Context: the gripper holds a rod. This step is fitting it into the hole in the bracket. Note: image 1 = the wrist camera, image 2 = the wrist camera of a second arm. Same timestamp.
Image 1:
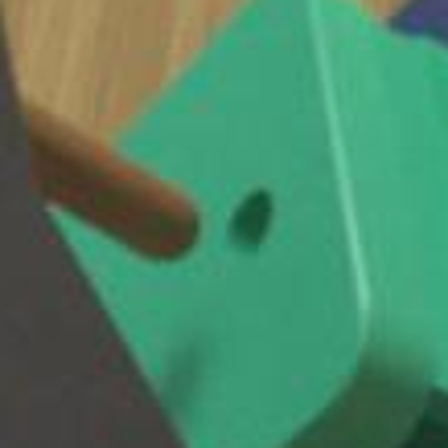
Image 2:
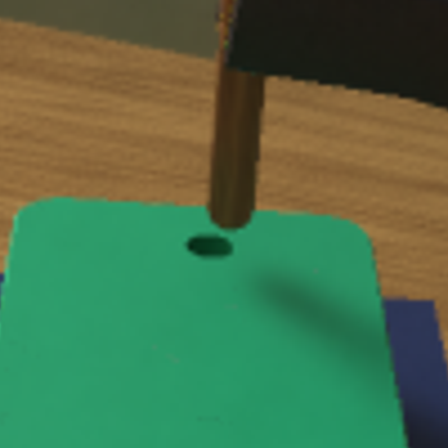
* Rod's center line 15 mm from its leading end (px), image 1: (48, 156)
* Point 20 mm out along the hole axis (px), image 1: (48, 126)
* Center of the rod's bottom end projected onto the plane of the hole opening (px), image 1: (234, 261)
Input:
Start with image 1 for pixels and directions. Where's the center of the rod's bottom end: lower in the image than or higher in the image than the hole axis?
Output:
Lower
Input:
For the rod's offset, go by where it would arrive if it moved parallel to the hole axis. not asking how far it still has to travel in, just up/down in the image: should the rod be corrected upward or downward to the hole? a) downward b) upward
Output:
b
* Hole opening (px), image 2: (209, 246)
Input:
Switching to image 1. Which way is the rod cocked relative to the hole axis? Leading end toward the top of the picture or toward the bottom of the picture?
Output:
Down
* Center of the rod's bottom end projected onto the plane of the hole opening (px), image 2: (226, 255)
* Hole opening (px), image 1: (248, 225)
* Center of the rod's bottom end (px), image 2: (229, 228)
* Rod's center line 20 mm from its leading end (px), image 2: (240, 89)
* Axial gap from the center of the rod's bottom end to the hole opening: 4.3 mm
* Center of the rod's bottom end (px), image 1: (191, 241)
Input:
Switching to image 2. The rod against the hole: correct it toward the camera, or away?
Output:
away
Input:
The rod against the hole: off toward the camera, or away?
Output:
toward the camera
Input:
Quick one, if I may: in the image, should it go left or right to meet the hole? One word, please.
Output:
left
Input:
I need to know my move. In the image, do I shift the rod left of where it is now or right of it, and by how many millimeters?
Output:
Left of it, 2.4 mm
